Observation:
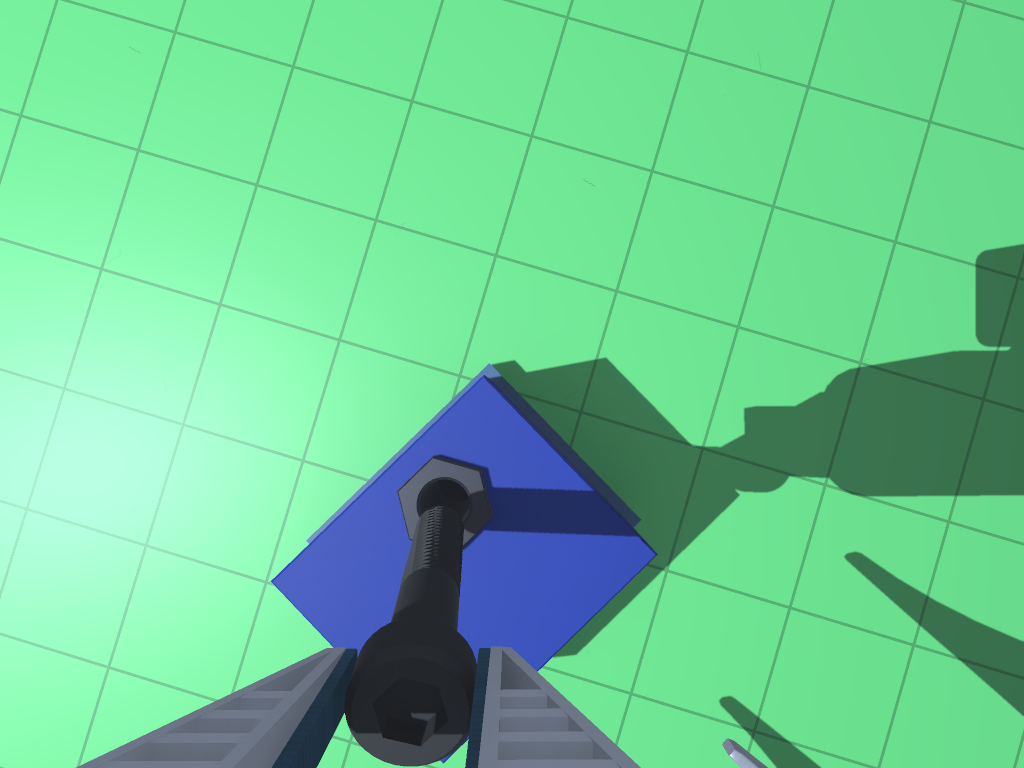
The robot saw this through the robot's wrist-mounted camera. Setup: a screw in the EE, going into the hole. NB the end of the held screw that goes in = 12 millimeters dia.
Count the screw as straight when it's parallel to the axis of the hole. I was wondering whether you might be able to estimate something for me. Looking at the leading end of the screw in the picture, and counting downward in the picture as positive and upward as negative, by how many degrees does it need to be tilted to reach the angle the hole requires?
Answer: +8.5°
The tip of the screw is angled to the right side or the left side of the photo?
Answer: It is angled to the left side.
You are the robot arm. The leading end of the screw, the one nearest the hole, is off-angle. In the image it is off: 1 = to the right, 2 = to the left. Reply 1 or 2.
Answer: 2
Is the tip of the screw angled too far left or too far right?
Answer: Too far left
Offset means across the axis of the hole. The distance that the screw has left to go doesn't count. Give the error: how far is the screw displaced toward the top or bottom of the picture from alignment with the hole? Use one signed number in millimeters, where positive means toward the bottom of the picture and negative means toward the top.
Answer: +3.4 mm
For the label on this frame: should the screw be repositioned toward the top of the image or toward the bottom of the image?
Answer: Top
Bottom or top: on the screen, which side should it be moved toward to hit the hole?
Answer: top
